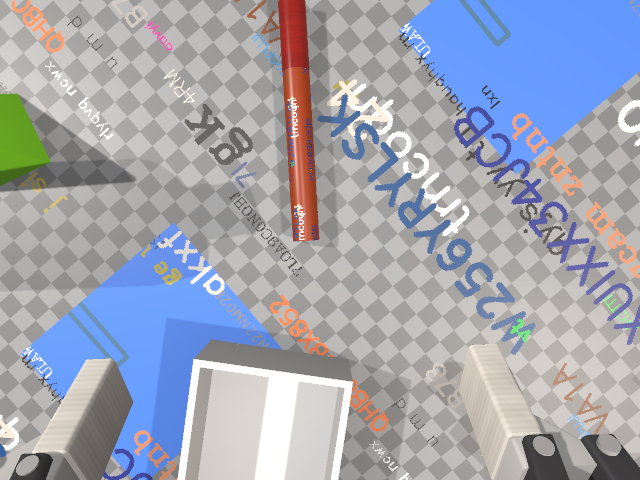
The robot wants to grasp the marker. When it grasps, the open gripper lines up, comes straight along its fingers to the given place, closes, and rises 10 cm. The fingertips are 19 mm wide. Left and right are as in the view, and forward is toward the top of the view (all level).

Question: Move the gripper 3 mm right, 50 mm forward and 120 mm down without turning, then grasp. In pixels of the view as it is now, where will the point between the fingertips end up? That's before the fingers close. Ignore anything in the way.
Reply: (310, 218)

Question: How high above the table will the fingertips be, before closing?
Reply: 9 mm

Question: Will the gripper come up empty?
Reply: No.
